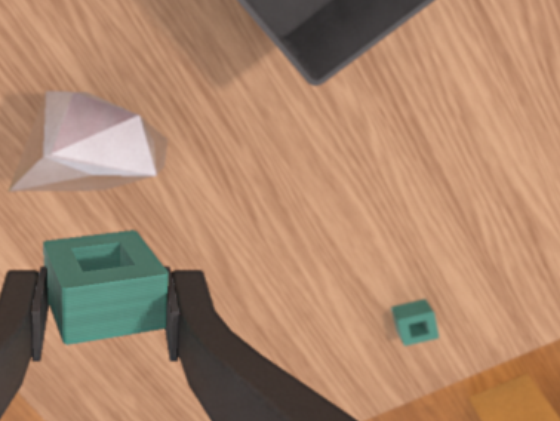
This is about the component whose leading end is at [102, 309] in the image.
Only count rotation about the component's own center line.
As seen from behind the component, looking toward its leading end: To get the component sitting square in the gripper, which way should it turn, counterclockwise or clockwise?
Clockwise
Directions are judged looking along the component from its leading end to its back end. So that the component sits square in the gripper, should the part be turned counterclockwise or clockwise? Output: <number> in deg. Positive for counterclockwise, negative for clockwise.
15.4
